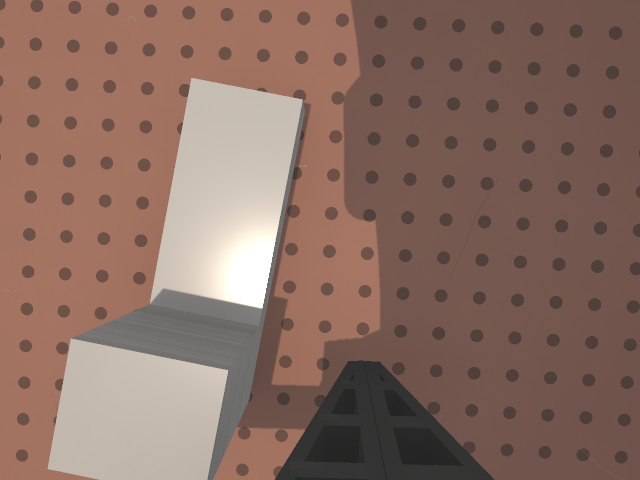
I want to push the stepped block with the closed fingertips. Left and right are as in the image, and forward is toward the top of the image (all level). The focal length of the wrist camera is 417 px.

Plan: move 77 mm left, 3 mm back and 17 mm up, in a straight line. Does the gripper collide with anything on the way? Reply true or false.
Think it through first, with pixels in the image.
Path of the gripper's tip: [362, 385] to [76, 421]
Height above the table: 15 mm to 33 mm
After 22 mm, a finger hits the stepped block at [213, 432].
Answer: true
